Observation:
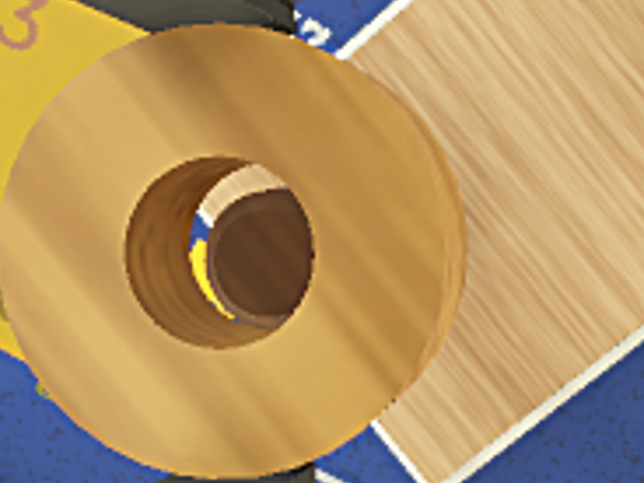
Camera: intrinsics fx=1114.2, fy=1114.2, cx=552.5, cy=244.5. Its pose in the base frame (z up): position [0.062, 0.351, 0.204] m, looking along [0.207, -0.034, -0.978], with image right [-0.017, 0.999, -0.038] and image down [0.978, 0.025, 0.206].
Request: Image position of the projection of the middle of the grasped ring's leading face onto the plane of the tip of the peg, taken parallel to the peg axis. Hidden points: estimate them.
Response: (300, 237)

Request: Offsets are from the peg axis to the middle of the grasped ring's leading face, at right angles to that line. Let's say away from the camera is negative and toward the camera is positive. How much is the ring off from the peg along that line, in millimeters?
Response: +4.5 mm

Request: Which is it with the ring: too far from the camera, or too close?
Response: Too close to the camera, 4.5 mm.

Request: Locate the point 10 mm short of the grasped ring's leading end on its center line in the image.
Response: (237, 250)

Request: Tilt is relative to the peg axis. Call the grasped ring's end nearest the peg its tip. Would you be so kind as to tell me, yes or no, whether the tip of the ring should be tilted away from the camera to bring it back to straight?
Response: No

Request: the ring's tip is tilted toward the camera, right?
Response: no

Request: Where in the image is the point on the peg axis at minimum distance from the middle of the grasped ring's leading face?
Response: (235, 274)

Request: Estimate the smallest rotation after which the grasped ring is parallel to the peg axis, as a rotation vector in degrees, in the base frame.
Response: [3, 4, 1]

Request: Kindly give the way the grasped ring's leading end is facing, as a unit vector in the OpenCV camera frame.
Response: [0.05, -0.04, 1.00]

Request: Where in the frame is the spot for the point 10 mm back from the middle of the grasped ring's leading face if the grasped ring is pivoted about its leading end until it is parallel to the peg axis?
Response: (231, 259)

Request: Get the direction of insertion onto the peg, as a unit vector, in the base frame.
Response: [0.09, 0.08, -0.99]

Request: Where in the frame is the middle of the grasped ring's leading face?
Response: (272, 246)
